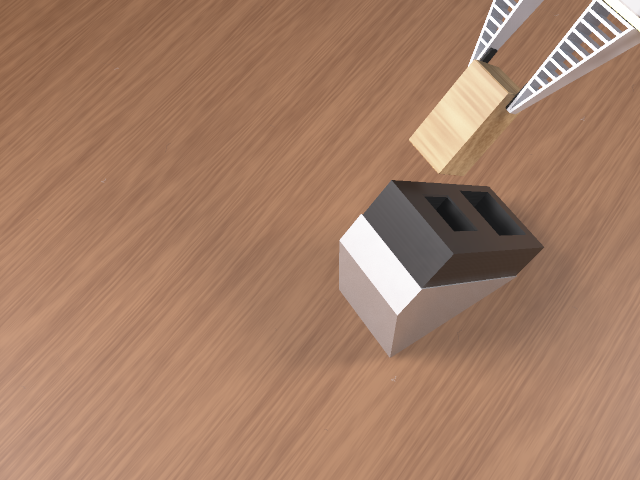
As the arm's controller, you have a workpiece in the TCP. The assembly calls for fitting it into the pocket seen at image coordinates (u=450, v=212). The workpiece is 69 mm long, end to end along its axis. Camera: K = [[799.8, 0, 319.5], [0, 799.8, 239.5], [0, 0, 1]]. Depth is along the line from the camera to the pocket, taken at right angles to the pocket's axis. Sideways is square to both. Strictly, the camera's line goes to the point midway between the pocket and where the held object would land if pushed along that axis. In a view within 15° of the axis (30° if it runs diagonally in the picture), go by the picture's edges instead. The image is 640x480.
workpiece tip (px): (435,158)
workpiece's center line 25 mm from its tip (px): (459,131)
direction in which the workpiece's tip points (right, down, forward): [-0.56, 0.69, 0.46]
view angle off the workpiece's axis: 72 deg
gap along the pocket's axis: 27.7 mm
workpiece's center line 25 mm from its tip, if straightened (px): (459,131)
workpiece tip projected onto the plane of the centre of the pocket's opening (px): (410,188)
